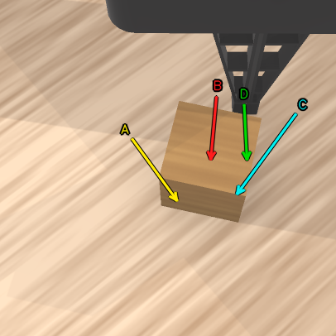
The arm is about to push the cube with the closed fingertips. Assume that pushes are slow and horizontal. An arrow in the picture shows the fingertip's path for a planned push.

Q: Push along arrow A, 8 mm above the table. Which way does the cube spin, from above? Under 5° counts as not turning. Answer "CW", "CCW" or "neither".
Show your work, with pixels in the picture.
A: The push goes from [132, 139] to [176, 200].
In the picture, it goes mostly down.
The center of mass is at [209, 163]. Projected to the push's height, it's at [208, 172].
The push's line passes left of the center of mass.
Pushing down, left of the center of mass, turns it counterclockwise.
Answer: CCW
